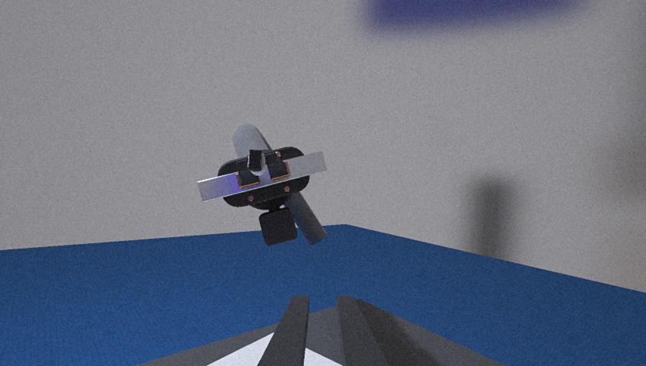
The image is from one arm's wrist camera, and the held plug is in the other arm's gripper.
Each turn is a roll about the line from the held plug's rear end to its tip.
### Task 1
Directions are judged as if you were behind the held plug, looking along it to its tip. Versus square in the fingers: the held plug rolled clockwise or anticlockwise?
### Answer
Anticlockwise
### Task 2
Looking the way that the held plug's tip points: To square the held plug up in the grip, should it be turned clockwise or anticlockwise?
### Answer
Clockwise
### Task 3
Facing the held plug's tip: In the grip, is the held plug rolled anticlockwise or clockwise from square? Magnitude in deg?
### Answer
18 deg clockwise
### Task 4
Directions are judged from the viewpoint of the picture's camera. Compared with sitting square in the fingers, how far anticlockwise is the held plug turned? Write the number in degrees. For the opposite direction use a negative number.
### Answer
-18
